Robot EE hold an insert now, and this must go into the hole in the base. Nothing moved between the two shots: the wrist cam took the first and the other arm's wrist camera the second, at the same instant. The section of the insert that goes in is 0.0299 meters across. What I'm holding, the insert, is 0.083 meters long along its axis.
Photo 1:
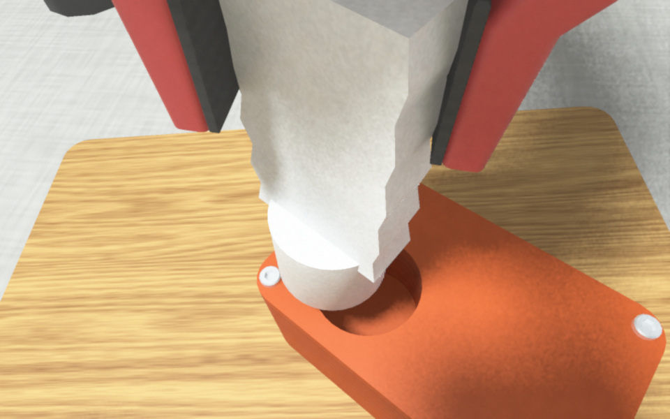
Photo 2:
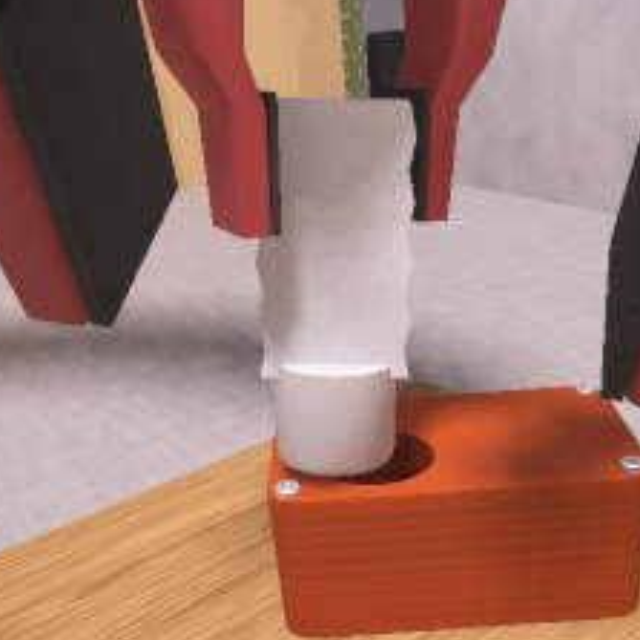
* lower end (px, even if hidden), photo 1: [332, 261]
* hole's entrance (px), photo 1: [367, 282]
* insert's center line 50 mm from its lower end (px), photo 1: [332, 139]
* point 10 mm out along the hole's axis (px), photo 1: [366, 266]
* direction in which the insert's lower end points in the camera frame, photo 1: [0.00, 0.55, 0.83]
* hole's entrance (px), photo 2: [377, 457]
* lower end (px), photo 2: [335, 451]
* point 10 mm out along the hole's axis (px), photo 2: [375, 422]
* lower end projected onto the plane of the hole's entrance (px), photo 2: [336, 463]
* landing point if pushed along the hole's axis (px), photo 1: [333, 266]
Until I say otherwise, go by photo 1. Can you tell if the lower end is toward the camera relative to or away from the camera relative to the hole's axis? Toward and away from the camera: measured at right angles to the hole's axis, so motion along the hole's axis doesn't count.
away
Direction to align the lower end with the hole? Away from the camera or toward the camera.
toward
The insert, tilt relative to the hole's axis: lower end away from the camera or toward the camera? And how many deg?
away, 1.5°
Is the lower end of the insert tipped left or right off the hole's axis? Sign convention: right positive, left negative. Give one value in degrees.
-4.9
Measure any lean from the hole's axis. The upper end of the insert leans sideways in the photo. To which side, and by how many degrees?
Right, 4.9°
